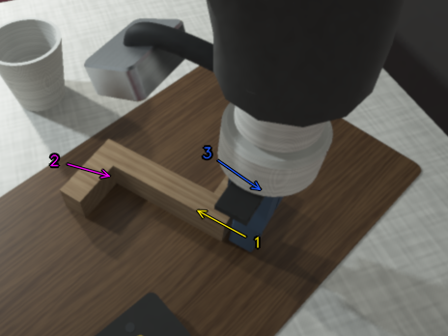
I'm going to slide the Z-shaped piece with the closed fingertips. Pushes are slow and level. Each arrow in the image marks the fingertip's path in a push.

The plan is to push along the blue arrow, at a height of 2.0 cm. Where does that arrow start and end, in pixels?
From [218, 160] to [259, 189]

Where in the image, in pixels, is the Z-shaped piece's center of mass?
[162, 187]

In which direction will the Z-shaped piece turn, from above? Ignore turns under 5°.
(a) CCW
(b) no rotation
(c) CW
c
